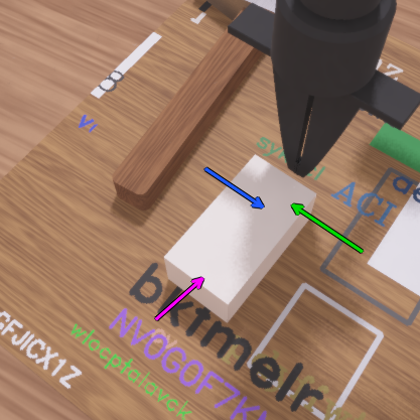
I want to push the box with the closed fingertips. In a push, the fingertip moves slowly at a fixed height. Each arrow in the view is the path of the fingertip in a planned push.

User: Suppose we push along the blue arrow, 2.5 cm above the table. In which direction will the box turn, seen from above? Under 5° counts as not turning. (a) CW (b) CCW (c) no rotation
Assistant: a
